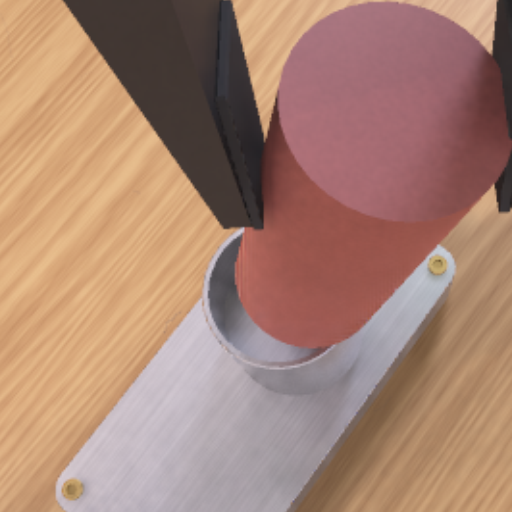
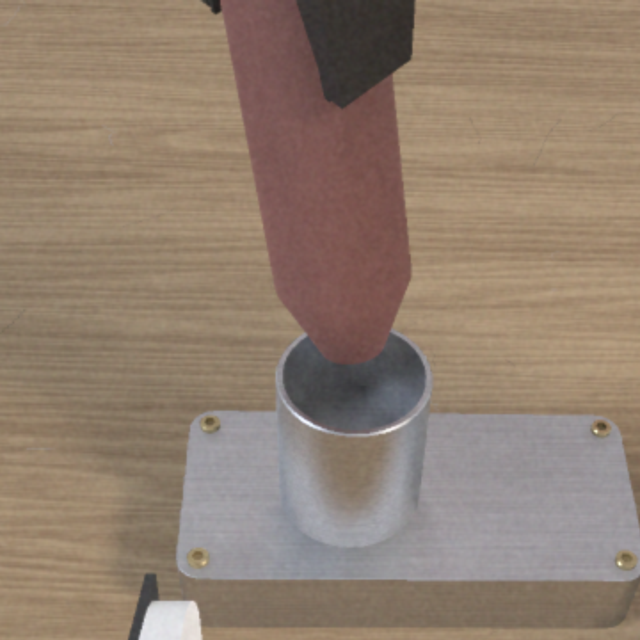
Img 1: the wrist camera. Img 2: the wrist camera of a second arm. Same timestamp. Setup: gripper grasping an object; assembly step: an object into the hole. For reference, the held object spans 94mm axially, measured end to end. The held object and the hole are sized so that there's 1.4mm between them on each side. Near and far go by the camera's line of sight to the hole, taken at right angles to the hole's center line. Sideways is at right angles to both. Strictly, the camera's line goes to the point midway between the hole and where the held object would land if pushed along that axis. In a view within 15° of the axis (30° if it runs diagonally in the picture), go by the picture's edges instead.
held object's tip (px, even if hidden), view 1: (297, 296)
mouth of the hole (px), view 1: (279, 290)
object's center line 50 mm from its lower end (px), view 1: (337, 223)
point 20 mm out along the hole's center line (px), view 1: (269, 266)
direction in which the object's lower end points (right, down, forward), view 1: [-0.17, 0.32, 0.93]
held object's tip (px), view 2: (352, 344)
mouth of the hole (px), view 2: (354, 374)
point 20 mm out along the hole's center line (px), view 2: (357, 311)
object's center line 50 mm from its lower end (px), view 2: (323, 143)
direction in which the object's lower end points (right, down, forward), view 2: [0.10, 0.75, 0.65]
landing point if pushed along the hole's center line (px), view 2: (352, 358)
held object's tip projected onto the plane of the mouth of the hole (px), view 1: (299, 301)
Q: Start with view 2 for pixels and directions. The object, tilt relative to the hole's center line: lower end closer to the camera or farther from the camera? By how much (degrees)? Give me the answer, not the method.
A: closer, 10°
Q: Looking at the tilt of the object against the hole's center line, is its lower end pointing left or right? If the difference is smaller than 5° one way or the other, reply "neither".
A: right
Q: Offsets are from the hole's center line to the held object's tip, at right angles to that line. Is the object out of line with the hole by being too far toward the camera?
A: No
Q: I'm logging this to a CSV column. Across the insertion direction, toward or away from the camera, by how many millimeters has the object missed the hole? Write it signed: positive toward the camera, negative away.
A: -5.3
